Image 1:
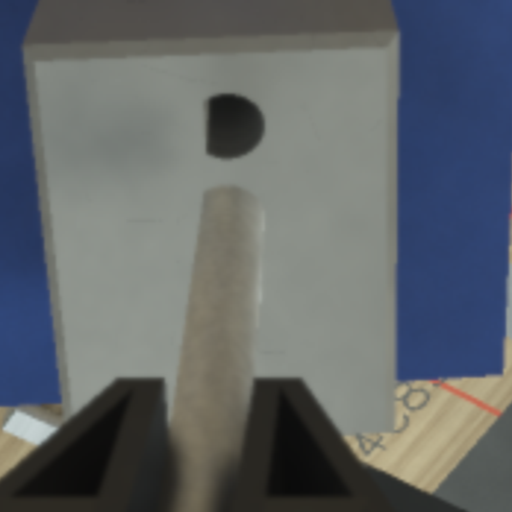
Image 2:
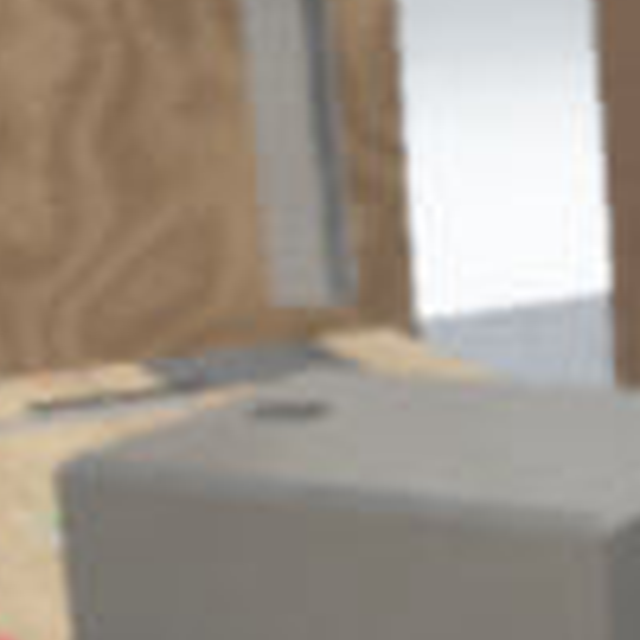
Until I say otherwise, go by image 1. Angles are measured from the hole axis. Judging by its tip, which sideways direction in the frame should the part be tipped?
Left

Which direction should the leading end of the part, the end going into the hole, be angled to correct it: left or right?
left

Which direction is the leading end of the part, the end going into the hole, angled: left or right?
right

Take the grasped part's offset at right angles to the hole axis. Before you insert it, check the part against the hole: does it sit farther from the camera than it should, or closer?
Farther

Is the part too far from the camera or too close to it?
Too far from the camera, by 4.0 mm.

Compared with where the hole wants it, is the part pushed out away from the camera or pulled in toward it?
Pushed out
